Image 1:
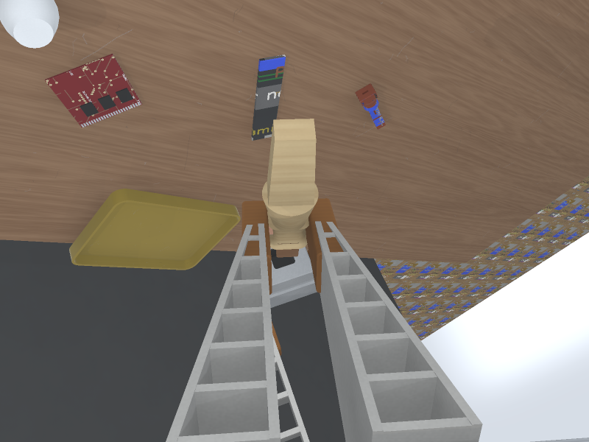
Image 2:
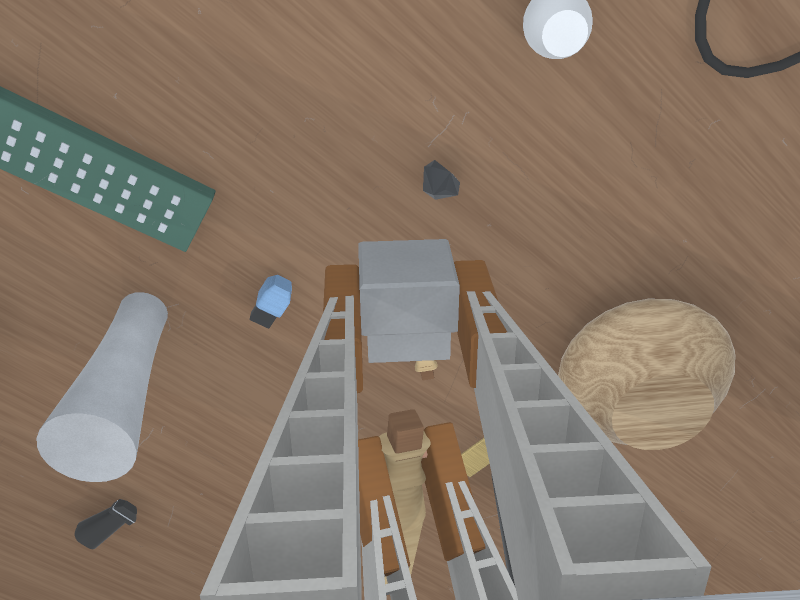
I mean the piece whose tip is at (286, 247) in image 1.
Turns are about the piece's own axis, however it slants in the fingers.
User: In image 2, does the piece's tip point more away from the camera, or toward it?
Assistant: Toward
